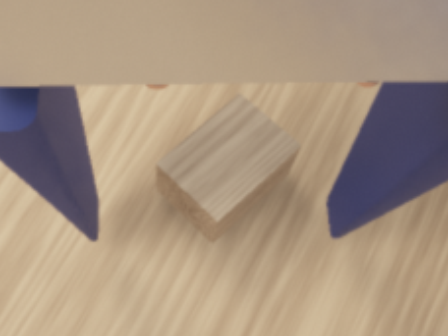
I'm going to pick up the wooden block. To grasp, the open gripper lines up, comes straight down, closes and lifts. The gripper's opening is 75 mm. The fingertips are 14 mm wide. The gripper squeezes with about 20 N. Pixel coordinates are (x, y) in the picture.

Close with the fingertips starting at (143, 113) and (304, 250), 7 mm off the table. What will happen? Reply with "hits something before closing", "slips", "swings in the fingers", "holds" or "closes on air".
holds
